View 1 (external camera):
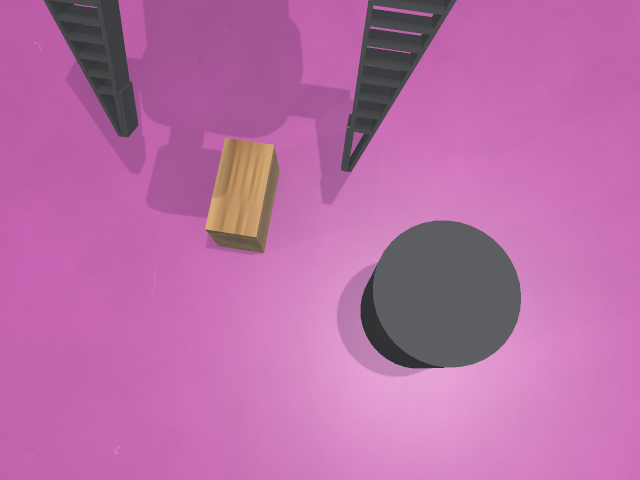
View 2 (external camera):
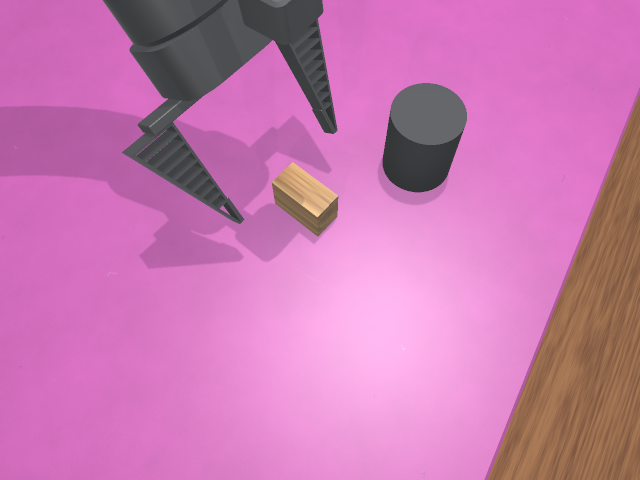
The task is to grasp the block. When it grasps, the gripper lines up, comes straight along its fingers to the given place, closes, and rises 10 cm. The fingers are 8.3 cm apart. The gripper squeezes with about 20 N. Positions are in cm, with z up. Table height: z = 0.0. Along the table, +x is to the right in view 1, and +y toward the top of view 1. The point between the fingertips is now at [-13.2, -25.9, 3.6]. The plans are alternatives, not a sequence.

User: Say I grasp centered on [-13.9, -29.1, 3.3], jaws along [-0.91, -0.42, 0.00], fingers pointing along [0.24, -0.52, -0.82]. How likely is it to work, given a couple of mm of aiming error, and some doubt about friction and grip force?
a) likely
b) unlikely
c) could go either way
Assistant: b

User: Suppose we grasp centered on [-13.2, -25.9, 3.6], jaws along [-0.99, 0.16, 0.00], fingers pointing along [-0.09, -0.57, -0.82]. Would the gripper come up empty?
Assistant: Yes

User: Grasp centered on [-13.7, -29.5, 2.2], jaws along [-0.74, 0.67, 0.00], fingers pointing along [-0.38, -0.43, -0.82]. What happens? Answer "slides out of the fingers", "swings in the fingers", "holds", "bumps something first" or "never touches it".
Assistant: bumps something first

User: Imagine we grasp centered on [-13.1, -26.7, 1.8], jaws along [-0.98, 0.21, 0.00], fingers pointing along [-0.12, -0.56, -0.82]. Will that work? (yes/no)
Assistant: yes

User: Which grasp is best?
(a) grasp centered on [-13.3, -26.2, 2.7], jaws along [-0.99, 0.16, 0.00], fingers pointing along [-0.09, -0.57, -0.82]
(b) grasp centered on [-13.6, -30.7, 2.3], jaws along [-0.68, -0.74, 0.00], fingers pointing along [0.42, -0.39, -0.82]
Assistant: (a)

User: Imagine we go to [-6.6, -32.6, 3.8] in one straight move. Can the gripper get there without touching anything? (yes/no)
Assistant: no

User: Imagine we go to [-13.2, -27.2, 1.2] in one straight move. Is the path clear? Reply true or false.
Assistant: true

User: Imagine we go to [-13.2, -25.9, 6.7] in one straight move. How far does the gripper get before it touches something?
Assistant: All the way
